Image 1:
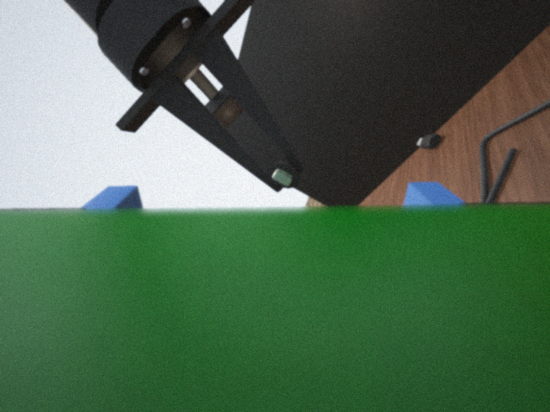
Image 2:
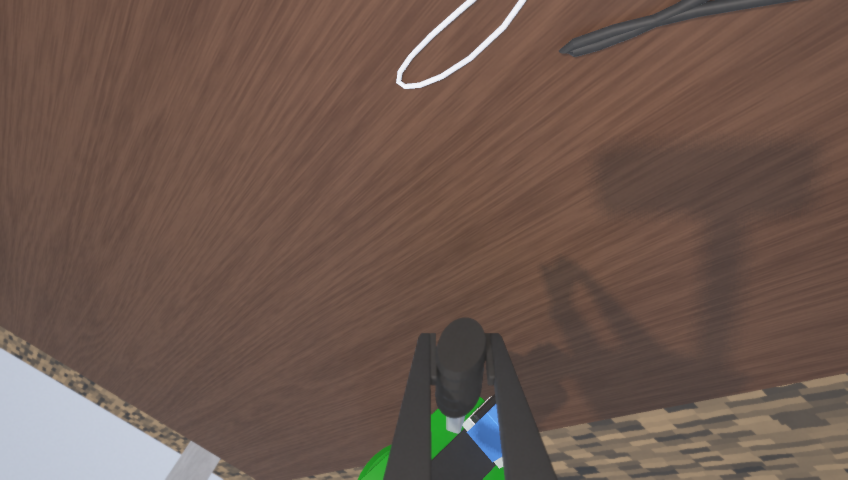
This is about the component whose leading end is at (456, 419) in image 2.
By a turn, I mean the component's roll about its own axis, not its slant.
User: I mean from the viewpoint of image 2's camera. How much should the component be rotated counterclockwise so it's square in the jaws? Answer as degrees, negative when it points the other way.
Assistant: 18.6
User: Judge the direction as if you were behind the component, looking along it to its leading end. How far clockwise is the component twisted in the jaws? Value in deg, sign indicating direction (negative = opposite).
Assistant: 18.6
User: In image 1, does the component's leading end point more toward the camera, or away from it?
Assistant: toward
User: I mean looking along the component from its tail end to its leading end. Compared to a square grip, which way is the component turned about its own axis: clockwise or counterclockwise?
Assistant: clockwise
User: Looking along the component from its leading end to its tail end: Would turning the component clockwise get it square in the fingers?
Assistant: yes
